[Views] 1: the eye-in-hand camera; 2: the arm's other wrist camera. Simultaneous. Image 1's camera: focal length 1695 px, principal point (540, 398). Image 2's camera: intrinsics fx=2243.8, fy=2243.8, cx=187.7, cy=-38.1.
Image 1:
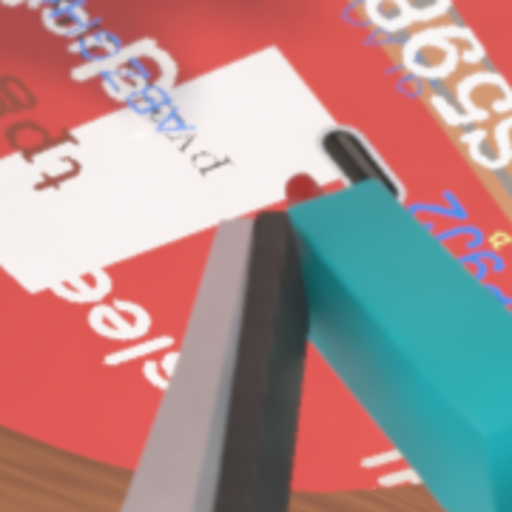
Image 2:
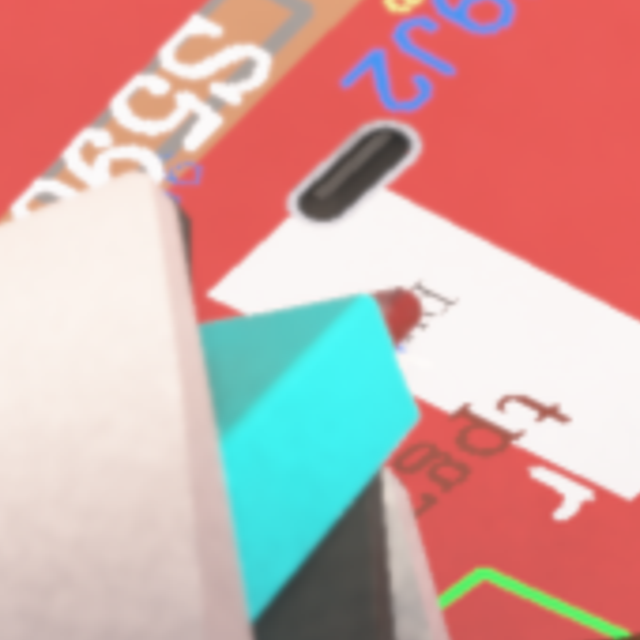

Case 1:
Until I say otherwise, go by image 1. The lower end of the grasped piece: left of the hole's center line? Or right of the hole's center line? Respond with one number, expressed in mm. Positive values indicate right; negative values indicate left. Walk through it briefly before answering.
Tip at (305, 219), hole at (360, 168)
Gap along the axis ≈ 7.2 mm
Pushed straight in, it lands at (314, 153)
Its miss has a component of 47.6 px left
Scale that way ≈ 12.71 px/mm
Offset = 47.6 / 12.71 = 3.7 mm
=> -3.7
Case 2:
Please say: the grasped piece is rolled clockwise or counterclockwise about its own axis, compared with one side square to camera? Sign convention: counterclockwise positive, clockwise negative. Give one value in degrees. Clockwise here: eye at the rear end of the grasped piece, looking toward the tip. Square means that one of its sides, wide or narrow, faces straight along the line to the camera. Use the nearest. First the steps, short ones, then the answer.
Across its tip, its midline runs from (290, 224) to (320, 213)
Square to the camera, that would run from (293, 229) to (317, 208)
So it's rolled about 26° clockwise
=> -26
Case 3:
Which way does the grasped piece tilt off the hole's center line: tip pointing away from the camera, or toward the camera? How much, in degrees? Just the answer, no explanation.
away, 23°
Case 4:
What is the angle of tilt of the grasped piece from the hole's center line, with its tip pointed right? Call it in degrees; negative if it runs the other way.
-26
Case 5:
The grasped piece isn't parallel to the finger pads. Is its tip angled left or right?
left
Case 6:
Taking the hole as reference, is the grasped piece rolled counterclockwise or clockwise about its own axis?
clockwise
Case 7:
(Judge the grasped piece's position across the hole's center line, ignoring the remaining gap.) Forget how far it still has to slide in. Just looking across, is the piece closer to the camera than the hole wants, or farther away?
closer
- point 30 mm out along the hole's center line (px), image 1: (323, 472)
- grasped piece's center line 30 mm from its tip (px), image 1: (482, 417)
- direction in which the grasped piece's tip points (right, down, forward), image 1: [-0.48, -0.50, 0.73]
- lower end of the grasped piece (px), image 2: (360, 314)
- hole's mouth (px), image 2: (353, 174)
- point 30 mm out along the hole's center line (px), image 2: (379, 627)
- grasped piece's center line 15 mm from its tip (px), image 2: (241, 438)
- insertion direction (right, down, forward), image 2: [0.01, -0.65, 0.76]
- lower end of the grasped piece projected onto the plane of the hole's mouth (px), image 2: (355, 220)
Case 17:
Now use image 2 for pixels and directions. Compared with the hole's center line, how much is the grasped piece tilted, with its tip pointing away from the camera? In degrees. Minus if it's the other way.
23
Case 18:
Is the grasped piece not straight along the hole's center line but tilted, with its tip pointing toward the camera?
no
